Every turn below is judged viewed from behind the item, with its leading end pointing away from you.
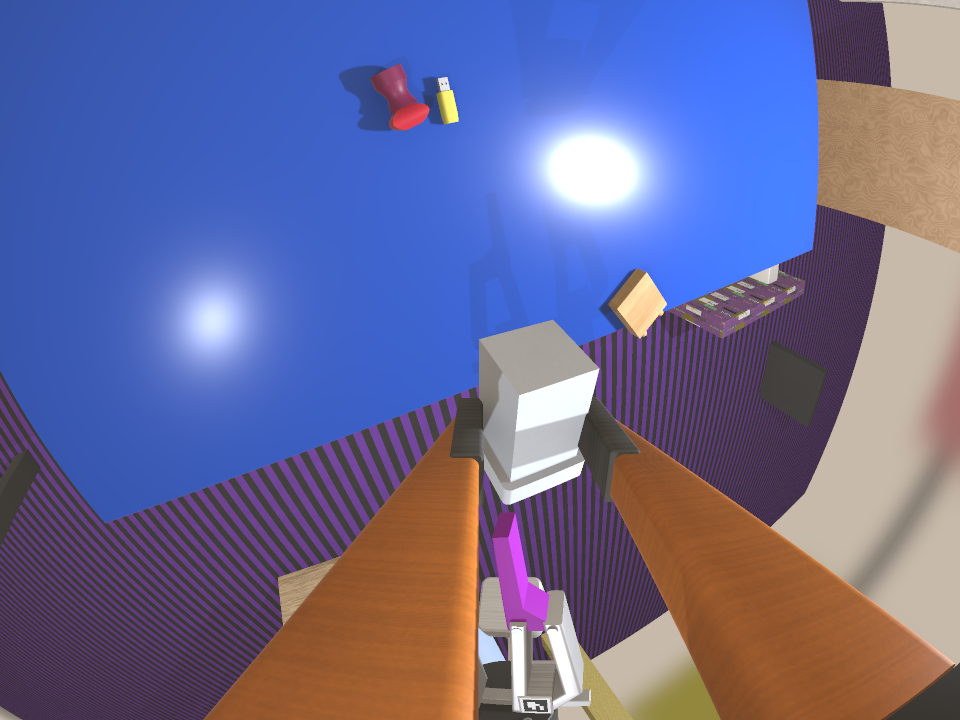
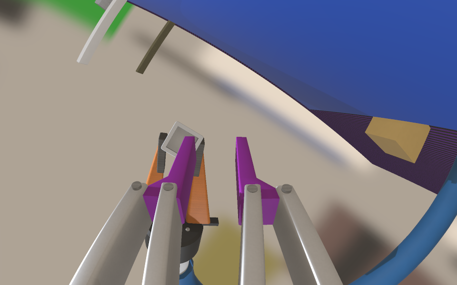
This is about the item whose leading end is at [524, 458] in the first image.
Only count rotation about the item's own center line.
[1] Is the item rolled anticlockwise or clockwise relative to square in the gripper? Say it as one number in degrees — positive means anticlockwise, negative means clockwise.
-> +24
